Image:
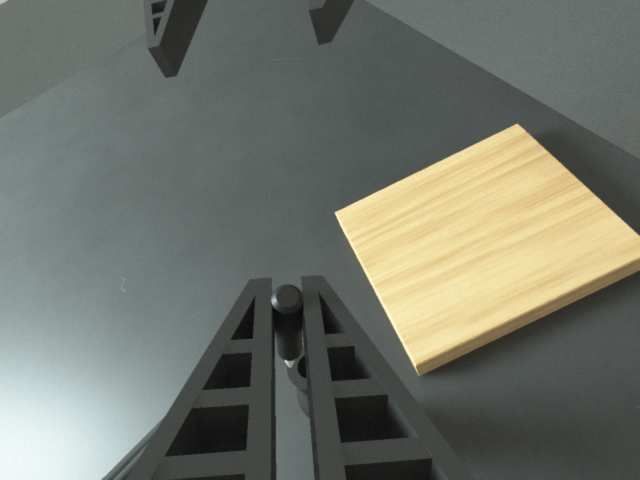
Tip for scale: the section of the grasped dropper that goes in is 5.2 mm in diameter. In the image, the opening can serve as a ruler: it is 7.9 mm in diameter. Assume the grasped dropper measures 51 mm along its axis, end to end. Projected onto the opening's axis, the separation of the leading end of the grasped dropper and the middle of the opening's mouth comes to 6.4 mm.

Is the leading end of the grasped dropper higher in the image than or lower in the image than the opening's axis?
lower
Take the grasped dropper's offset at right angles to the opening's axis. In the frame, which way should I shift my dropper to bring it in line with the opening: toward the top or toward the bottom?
top
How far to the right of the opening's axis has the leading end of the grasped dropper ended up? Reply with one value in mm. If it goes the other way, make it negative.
-3.9
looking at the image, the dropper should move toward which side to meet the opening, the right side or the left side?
the right side
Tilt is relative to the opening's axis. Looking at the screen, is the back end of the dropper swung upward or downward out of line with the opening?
downward
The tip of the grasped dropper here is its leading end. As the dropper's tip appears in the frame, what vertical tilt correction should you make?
Tip tilted down
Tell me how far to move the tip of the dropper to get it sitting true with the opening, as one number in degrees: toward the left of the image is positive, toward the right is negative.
-19°
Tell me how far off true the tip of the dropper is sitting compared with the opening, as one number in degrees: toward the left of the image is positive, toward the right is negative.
19°
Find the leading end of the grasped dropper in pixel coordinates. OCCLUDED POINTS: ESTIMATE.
[290, 365]
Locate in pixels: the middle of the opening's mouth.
[309, 365]
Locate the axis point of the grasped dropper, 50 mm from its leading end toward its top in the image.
[287, 298]
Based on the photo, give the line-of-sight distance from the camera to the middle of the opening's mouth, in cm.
15.0 cm
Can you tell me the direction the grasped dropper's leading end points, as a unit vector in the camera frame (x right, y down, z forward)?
[-0.04, 0.52, 0.85]
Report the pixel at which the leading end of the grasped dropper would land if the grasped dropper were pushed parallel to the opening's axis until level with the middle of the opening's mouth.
[297, 373]
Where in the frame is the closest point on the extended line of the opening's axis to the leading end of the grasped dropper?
[302, 358]
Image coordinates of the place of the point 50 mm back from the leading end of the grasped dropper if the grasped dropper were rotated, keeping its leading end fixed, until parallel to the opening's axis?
[212, 286]
